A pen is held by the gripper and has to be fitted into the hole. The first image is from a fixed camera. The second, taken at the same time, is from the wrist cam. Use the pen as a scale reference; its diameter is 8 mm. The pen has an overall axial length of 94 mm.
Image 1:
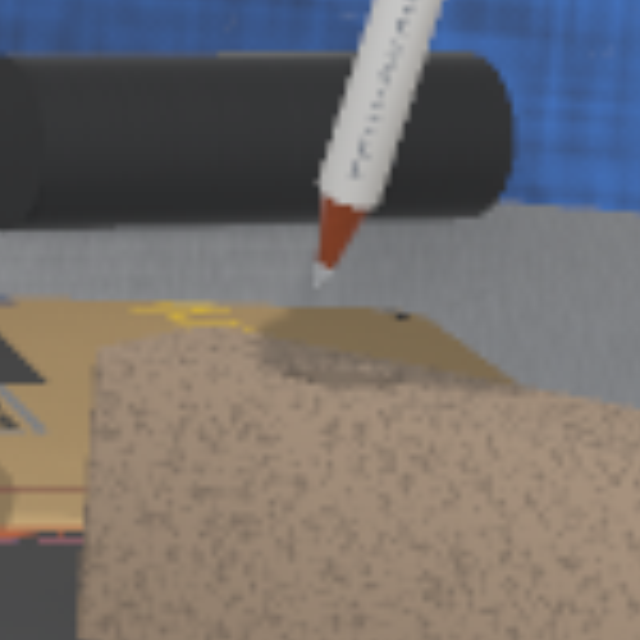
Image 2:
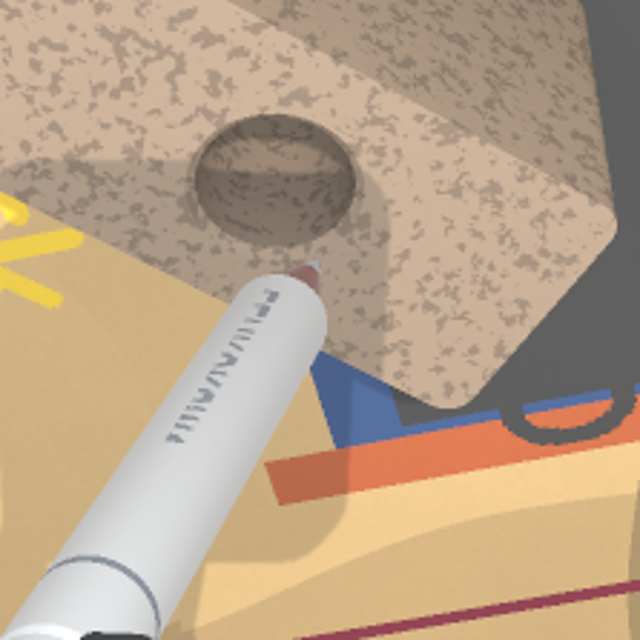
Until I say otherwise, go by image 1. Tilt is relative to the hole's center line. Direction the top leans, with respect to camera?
Toward the camera.
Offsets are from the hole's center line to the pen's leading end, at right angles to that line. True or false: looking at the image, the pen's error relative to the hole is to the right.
False
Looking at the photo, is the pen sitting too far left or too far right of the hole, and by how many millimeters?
Too far left, 4 mm
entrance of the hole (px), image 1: [342, 374]
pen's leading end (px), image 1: [319, 286]
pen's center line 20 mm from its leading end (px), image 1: [362, 148]
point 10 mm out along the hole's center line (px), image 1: [348, 297]
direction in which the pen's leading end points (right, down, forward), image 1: [-0.31, 0.82, 0.48]
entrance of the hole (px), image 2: [274, 188]
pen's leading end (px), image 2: [314, 264]
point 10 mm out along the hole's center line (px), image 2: [271, 254]
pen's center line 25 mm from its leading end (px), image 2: [247, 372]
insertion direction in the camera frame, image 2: [-0.01, -0.57, 0.82]
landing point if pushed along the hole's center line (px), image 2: [316, 191]
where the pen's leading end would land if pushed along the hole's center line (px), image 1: [312, 372]
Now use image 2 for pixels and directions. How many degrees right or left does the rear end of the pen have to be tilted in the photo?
11° right.
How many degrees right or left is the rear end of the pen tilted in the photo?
11° left.
